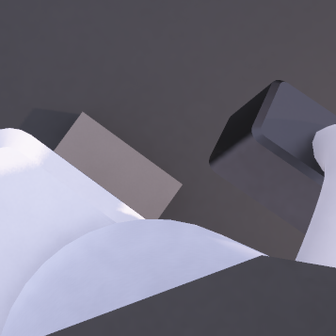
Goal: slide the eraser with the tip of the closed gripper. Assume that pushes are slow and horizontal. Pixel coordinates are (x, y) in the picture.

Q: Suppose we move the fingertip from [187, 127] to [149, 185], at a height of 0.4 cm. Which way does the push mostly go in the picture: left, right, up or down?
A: down

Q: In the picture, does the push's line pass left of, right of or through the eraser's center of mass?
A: Right of it

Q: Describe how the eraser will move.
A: It slides, and turns clockwise by about 30° (seen from above).
